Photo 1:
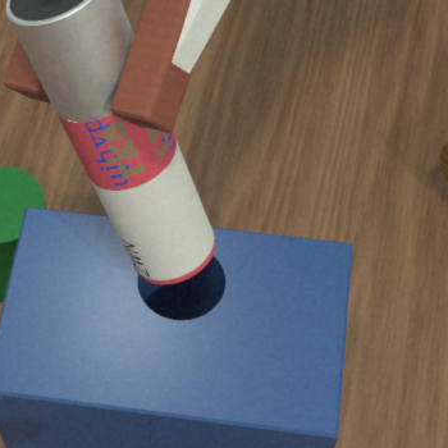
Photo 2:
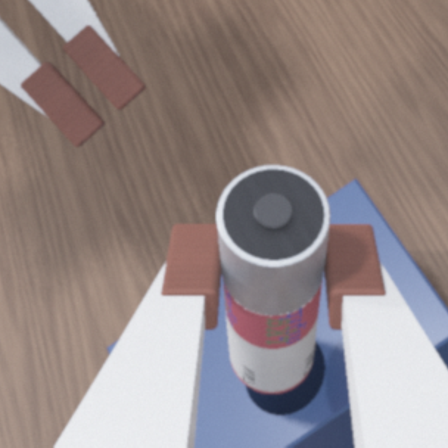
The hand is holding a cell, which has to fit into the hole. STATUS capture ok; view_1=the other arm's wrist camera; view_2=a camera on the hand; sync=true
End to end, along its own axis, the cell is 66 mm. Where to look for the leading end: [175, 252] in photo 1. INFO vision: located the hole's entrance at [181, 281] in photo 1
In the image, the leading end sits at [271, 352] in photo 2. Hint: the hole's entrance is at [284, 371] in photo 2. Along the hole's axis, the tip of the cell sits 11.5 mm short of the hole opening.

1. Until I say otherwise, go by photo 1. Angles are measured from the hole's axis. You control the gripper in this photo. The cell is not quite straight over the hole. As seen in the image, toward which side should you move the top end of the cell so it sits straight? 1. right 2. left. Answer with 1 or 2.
1
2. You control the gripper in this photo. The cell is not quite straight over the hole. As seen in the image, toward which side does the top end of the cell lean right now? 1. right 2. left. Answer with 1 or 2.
2
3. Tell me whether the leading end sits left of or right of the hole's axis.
Left
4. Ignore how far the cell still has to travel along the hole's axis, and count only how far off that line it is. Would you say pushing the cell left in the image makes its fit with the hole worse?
Yes
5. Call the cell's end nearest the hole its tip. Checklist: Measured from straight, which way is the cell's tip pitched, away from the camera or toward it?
The tip is pitched 12° toward the camera.
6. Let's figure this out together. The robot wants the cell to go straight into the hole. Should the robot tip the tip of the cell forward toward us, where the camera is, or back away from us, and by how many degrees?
Back away from us, 12 degrees.
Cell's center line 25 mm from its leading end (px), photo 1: [136, 166]
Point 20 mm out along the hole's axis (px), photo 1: [182, 232]
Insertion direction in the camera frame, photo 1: [0.03, 0.41, 0.91]
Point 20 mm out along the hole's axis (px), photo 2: [250, 342]
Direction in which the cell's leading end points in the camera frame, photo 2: [0.00, 0.57, 0.82]
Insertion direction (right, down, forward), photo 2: [0.37, 0.53, 0.76]
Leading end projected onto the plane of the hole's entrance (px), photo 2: [290, 368]
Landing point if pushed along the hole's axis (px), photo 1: [175, 280]
